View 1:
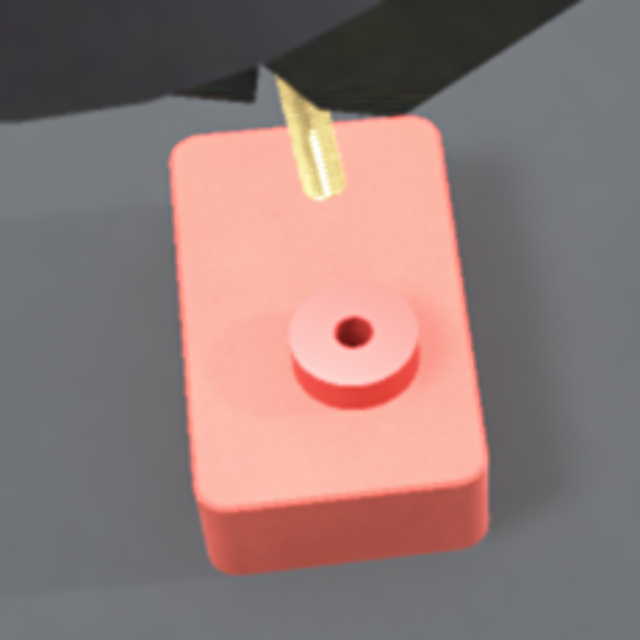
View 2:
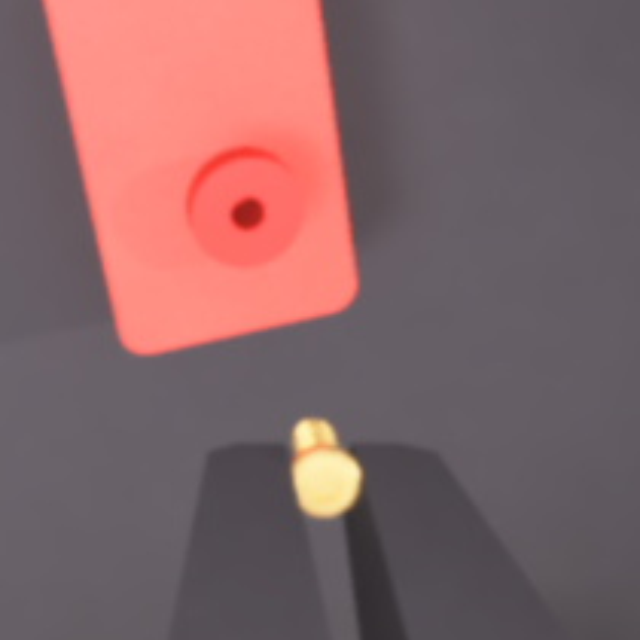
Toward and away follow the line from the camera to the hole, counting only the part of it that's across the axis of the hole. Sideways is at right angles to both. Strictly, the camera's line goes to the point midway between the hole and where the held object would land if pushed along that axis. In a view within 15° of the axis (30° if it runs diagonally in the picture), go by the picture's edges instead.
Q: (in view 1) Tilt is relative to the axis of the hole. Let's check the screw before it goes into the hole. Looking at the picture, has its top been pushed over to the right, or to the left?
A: Left
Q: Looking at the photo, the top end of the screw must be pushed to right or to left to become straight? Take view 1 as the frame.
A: right
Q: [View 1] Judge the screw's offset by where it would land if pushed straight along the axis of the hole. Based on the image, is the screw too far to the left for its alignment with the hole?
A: Yes
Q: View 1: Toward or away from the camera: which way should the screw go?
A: Away from the camera
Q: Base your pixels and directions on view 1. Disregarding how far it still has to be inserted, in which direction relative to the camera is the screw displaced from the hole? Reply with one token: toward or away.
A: toward
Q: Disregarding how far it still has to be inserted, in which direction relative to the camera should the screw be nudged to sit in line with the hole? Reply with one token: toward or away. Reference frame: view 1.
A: away
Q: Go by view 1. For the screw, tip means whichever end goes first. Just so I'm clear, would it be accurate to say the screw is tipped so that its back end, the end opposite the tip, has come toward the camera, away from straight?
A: No
